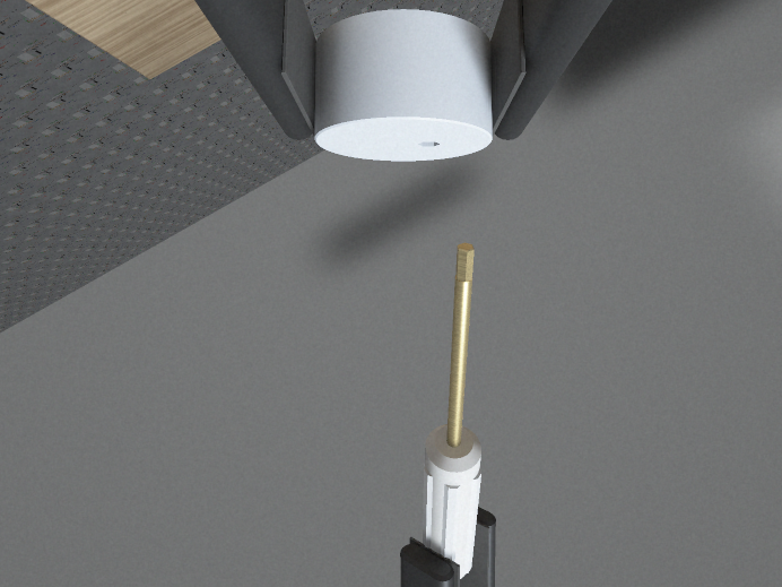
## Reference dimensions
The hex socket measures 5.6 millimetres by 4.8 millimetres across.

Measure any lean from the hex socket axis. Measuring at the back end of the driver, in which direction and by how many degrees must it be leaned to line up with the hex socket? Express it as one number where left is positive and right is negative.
-2°
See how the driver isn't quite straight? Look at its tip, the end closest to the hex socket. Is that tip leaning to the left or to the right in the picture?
Right
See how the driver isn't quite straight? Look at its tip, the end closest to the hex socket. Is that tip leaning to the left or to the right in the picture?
Right
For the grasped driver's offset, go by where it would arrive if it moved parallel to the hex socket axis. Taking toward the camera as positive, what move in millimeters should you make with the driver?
13.2 mm
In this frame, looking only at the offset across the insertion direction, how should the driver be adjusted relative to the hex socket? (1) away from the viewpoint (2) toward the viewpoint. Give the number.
2
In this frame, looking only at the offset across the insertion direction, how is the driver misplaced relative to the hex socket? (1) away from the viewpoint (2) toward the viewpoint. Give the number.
1
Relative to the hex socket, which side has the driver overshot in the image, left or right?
Right
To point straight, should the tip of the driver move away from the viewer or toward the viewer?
away
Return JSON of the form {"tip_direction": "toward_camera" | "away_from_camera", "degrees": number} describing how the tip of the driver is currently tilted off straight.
{"tip_direction": "toward_camera", "degrees": 32}
